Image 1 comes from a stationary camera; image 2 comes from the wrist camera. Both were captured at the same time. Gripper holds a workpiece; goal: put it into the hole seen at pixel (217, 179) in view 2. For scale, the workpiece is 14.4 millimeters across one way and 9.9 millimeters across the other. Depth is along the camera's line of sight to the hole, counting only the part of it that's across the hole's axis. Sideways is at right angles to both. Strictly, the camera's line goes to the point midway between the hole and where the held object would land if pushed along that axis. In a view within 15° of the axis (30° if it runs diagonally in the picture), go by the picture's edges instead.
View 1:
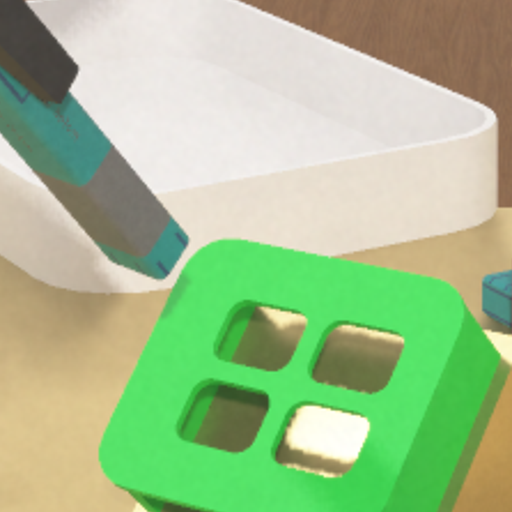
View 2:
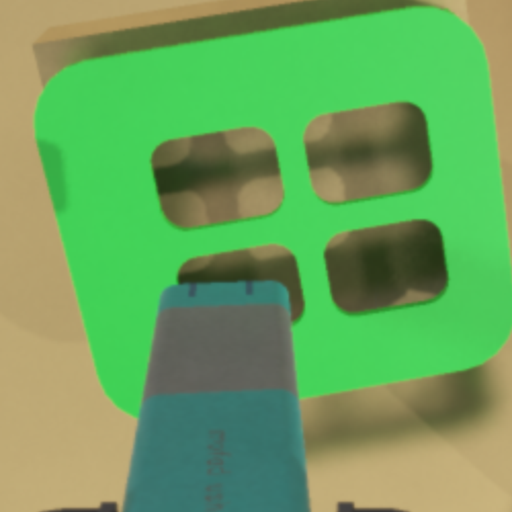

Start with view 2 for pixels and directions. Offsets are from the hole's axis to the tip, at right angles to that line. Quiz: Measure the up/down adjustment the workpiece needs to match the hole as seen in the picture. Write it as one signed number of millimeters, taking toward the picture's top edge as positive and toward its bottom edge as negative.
+6 mm
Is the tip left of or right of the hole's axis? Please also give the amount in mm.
1 mm right
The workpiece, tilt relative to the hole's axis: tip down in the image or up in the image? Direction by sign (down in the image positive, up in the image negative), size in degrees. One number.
0.0
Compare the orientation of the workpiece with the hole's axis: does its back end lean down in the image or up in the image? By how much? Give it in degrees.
0.0 deg
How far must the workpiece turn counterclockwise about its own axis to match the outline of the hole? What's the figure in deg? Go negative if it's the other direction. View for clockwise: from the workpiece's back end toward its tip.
+8.1
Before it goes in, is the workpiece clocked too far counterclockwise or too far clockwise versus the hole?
clockwise
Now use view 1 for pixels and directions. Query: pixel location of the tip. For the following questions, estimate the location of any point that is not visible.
(151, 251)
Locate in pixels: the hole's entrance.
(259, 335)
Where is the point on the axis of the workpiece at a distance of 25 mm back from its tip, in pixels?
(88, 177)
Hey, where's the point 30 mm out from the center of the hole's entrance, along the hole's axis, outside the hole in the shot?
(192, 254)
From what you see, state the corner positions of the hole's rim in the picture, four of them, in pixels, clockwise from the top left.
(235, 296), (312, 313), (284, 375), (207, 357)
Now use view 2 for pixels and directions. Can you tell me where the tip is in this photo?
(225, 321)
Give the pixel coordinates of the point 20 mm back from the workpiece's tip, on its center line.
(223, 389)
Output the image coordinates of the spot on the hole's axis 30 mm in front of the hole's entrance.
(213, 238)
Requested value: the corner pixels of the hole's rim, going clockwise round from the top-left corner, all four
(144, 143), (271, 122), (288, 214), (165, 235)
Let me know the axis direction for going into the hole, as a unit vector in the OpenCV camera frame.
[-0.12, -0.39, 0.91]
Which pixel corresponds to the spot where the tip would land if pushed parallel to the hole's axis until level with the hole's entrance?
(229, 222)
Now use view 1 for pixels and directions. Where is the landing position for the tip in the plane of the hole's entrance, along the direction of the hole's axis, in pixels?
(247, 365)
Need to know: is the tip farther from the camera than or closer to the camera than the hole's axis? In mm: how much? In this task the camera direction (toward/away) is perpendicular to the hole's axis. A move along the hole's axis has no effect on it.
4 mm closer
